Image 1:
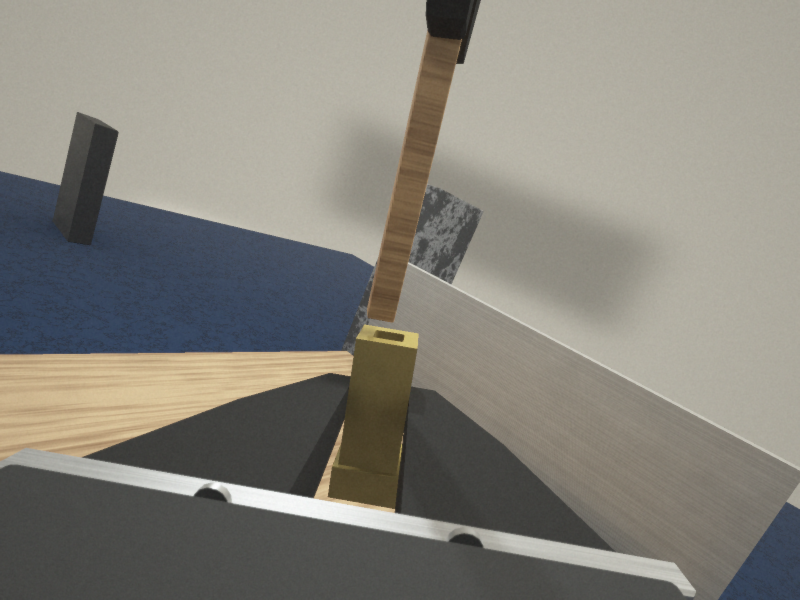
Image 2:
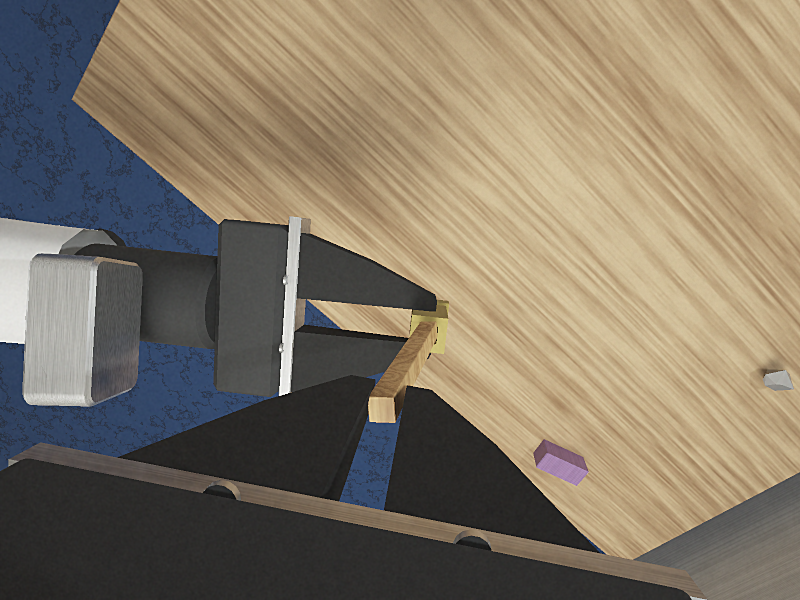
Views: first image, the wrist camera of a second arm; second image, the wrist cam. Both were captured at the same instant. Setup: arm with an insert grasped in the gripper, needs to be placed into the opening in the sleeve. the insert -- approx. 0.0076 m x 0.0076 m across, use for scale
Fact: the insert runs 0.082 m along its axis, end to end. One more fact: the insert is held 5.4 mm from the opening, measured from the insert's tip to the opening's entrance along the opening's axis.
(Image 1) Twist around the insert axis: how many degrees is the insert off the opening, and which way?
10°, counterclockwise
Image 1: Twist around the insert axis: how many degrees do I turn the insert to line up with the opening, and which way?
10°, clockwise
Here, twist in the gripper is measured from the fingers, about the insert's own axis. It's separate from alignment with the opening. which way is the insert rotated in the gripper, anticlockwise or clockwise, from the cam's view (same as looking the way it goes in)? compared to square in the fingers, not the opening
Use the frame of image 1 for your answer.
anticlockwise
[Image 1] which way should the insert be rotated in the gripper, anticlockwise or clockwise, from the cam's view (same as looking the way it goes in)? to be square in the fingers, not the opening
clockwise
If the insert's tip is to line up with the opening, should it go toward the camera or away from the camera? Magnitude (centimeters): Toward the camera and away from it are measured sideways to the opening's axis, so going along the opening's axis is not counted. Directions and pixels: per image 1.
toward, 0.02 cm
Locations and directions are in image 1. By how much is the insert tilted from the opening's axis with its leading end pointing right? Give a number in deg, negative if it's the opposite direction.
-4
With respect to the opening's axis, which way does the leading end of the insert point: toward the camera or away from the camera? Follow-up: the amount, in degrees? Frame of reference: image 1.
away, 8°
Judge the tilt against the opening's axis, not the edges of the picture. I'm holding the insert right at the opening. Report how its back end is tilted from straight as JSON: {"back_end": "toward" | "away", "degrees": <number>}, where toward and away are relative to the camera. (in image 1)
{"back_end": "toward", "degrees": 8}
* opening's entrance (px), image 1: (389, 335)
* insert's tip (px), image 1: (380, 315)
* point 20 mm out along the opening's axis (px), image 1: (399, 267)
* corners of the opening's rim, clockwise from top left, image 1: (376, 329), (404, 334), (403, 342), (372, 337)
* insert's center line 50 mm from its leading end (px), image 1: (421, 132)
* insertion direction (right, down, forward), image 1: [-0.15, 0.97, 0.19]
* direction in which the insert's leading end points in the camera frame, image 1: [-0.22, 0.92, 0.32]
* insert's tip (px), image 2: (428, 329)
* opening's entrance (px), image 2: (428, 334)
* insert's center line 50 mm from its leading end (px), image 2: (405, 369)
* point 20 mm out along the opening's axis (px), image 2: (427, 345)
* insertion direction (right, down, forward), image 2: [0.08, -0.16, 0.98]
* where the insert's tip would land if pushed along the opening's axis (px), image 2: (428, 327)
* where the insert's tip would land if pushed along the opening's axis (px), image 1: (377, 333)
